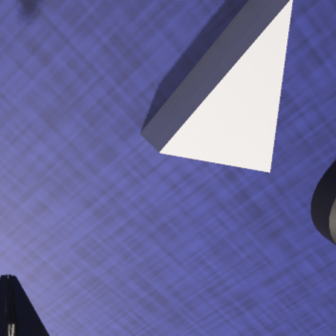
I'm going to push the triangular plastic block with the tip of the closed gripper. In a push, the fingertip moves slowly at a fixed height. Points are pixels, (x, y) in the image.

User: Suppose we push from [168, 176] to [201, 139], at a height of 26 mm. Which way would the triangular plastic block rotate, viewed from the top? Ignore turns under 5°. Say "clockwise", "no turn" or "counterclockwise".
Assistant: no turn
